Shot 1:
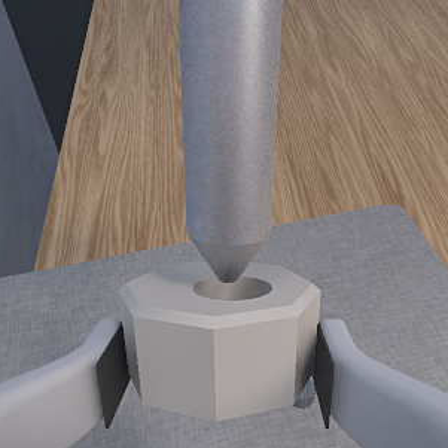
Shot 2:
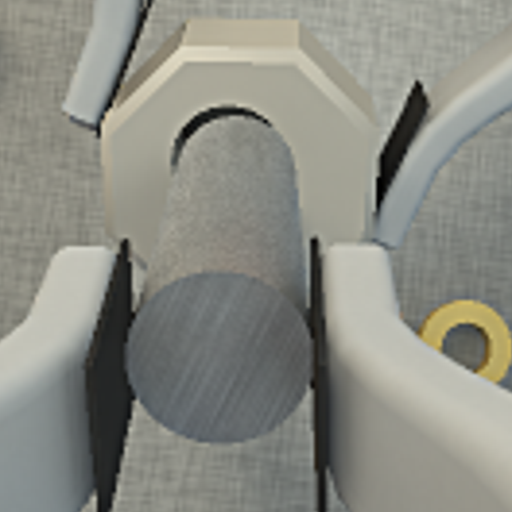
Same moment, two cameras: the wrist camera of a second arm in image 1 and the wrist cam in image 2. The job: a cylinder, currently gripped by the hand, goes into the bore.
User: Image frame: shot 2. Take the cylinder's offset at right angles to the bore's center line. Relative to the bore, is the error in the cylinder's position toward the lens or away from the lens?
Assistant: Toward the lens
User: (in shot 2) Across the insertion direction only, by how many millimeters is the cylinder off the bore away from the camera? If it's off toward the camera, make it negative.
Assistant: -2 mm
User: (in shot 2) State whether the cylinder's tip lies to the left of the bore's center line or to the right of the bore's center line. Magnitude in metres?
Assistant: Right, 0.001 m
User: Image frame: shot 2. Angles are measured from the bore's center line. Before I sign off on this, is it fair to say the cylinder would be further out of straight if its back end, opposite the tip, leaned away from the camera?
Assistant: No
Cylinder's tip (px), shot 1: x=228, y=279
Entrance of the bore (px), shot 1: x=232, y=287
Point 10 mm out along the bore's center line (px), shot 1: x=232, y=246
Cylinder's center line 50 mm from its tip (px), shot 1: x=230, y=22
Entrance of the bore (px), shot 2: x=228, y=162
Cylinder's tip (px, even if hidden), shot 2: x=237, y=159
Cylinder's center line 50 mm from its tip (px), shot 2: x=230, y=244
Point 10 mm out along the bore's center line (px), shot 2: x=226, y=181
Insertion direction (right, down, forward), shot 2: [0.01, -0.46, 0.89]
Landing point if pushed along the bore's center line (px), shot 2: x=238, y=154
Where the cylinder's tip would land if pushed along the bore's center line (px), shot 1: x=228, y=289
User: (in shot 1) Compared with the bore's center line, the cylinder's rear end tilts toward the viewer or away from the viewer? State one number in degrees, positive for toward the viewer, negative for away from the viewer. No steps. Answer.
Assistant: 5
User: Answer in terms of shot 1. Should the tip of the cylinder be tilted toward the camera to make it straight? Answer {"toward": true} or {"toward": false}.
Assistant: {"toward": true}
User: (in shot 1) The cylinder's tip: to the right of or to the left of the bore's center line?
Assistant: Left
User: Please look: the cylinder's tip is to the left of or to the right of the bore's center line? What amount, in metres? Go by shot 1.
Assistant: Left, 0.001 m
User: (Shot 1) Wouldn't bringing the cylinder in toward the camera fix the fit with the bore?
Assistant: No
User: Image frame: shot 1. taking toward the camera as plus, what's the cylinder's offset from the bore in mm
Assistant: +2 mm
